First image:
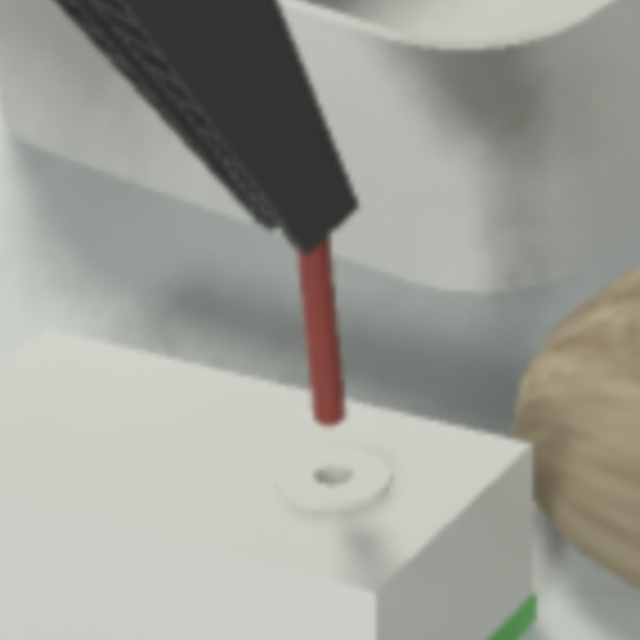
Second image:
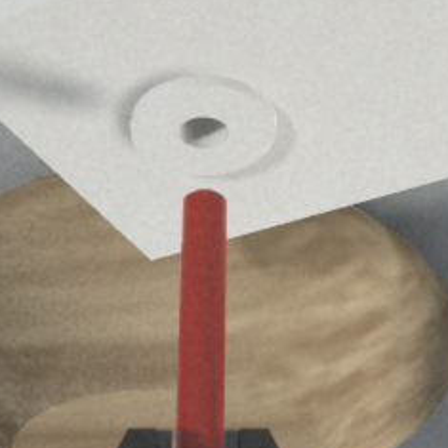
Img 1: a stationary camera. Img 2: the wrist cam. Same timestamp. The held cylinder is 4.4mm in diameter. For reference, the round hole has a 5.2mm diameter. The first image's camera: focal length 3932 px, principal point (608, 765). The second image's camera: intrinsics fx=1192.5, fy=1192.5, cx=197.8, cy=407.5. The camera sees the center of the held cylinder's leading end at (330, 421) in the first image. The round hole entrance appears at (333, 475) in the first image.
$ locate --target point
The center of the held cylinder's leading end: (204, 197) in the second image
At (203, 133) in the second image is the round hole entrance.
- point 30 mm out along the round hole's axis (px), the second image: (202, 398)
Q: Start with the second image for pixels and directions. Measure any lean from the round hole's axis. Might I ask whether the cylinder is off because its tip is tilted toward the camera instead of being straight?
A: No
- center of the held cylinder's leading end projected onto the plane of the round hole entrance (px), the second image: (205, 133)
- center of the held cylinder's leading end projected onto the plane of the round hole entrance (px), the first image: (332, 474)
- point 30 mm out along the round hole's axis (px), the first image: (324, 267)
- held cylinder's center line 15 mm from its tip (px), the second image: (202, 325)
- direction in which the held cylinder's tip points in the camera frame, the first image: [0.04, 0.81, 0.59]
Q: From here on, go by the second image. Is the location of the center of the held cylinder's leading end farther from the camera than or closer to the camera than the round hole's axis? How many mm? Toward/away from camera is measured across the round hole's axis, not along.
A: 0.0 mm
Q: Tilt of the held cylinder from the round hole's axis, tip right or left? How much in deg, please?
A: 0.7° right
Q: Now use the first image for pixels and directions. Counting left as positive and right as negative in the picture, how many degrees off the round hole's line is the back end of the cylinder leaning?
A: 2.6°
